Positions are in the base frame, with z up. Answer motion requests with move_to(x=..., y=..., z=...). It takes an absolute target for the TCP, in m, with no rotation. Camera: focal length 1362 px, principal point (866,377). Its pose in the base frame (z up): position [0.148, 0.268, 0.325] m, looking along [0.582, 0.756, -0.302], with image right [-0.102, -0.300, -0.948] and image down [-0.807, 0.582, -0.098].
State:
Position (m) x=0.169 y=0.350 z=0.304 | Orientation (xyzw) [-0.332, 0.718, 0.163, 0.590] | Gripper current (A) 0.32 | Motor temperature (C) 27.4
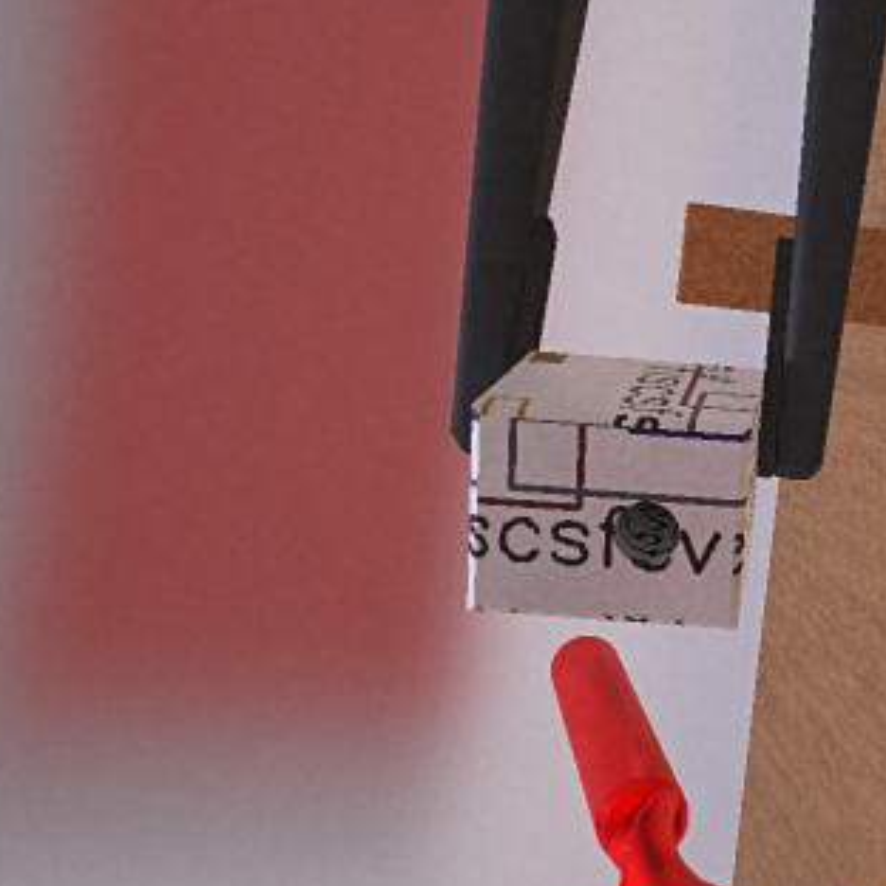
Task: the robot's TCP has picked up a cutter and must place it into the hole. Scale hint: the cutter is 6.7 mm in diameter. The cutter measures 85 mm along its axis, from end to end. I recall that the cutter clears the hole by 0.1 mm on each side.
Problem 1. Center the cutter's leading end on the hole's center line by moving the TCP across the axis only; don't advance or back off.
move_to(x=0.175, y=0.341, z=0.301)
